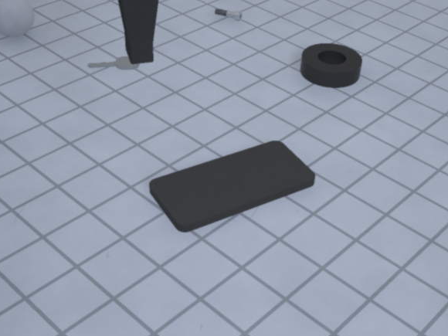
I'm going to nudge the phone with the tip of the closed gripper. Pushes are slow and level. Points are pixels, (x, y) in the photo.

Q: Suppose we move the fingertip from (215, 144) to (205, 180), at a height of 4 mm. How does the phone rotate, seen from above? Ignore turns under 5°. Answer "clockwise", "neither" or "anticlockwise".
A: anticlockwise
